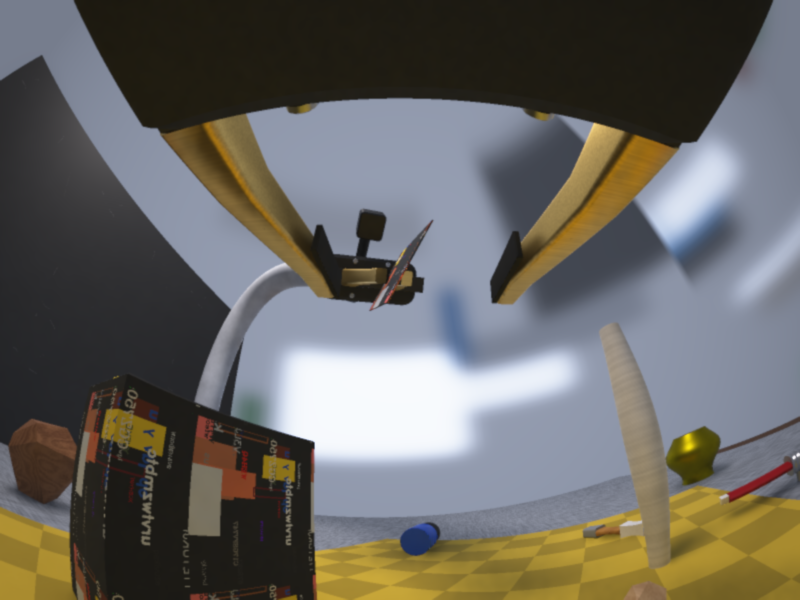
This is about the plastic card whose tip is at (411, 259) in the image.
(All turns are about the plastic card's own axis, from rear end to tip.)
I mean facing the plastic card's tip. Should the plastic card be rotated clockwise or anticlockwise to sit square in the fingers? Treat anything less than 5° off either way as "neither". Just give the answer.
Anticlockwise
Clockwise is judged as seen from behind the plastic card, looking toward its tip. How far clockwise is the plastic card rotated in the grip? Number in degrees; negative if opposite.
-25
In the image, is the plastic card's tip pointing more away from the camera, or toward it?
Toward
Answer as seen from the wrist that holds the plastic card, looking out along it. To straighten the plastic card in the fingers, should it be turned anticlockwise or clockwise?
Clockwise
